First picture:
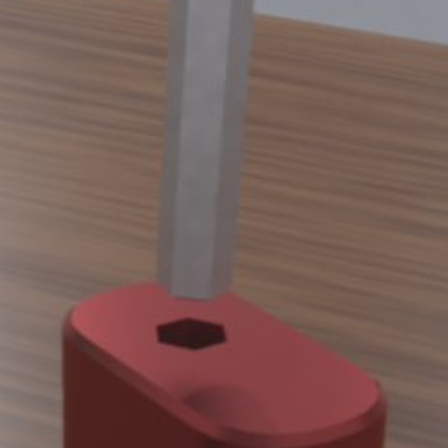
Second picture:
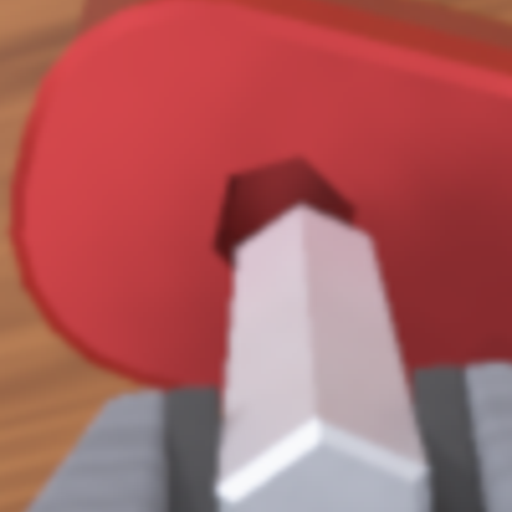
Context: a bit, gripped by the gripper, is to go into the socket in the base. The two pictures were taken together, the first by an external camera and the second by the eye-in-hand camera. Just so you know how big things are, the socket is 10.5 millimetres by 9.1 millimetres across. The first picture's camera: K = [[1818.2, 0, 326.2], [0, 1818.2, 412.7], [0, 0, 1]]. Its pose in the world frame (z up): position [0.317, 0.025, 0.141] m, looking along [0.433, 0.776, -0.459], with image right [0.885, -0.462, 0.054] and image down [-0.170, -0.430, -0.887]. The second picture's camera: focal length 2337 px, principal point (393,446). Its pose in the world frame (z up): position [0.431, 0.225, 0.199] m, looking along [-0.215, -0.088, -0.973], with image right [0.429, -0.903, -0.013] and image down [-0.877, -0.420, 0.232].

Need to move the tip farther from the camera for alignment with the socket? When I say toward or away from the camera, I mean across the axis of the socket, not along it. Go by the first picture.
yes

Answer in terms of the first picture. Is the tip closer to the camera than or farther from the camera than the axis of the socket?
closer

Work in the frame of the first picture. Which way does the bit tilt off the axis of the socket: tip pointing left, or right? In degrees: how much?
left, 2 degrees

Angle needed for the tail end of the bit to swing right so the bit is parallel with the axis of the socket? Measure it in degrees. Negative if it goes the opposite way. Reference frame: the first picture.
-2

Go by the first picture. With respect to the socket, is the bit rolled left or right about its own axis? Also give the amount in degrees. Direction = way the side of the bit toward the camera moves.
right, 20 degrees

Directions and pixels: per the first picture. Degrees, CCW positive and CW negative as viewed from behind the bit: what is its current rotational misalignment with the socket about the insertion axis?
20°

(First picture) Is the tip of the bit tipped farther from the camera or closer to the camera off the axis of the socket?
farther

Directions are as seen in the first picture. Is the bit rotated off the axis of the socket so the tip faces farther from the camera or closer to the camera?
farther

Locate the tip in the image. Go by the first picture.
(193,287)

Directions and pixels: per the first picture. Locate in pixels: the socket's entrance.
(191,333)

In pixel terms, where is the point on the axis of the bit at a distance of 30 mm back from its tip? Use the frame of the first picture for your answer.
(208,64)

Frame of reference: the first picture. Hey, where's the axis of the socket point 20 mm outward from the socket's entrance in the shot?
(194,190)

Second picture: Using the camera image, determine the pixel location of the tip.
(307,278)

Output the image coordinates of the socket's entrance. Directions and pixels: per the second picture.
(283,228)

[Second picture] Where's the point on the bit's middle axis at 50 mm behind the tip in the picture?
(323,473)

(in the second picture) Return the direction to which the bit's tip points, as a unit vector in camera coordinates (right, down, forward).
[-0.05, -0.24, 0.97]

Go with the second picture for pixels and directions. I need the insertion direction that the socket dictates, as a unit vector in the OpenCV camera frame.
[0.01, -0.23, 0.97]

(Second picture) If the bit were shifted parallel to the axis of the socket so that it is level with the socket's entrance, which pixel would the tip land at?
(312,259)

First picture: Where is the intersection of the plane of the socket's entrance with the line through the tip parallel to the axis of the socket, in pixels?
(191,343)

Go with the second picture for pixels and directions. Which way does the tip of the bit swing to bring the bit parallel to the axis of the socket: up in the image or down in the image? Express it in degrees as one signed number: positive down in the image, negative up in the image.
1
